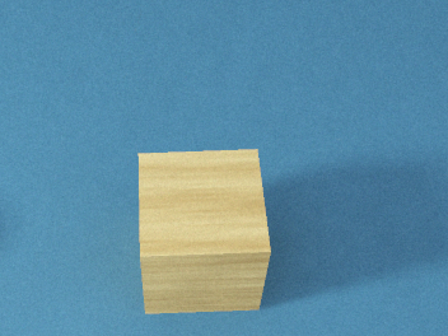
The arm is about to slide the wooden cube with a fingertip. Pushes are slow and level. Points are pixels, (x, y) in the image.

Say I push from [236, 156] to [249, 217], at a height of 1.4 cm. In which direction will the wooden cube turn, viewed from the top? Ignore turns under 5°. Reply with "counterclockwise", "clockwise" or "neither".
clockwise
